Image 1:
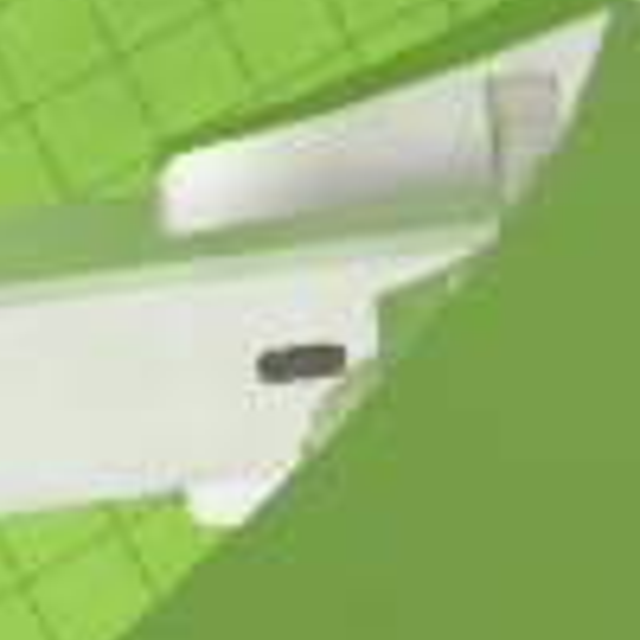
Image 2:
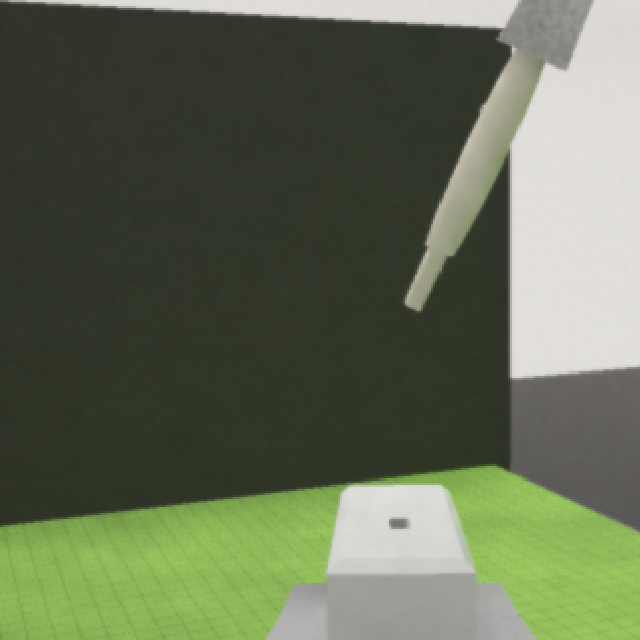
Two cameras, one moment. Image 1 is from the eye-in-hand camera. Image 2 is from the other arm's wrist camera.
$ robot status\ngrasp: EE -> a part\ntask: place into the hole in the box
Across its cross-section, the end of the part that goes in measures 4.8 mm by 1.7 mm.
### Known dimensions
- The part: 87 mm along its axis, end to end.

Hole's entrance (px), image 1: x=302, y=363
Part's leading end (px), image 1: x=344, y=452
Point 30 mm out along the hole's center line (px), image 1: x=315, y=538
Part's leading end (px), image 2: x=414, y=302
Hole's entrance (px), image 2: x=399, y=523
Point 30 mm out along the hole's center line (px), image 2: x=398, y=217
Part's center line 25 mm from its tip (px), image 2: x=531, y=54
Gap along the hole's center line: 22 mm
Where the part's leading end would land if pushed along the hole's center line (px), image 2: x=414, y=527
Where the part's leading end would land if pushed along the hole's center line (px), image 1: x=332, y=334
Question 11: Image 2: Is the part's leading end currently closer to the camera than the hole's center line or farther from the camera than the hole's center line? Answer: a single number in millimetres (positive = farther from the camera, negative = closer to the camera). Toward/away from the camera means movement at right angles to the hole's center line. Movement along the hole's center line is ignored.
-2
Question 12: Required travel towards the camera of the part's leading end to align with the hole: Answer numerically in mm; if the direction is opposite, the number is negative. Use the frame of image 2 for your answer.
-2
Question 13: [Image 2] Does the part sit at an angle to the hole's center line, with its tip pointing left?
Yes
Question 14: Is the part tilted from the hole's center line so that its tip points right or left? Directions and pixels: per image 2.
Left
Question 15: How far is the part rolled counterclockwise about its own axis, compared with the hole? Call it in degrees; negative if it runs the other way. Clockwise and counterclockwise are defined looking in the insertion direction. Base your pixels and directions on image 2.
-2.6
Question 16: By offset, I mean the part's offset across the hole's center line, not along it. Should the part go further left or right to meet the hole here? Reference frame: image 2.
left
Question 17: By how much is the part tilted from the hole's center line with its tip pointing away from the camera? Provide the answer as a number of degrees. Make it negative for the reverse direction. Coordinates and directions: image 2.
14.1
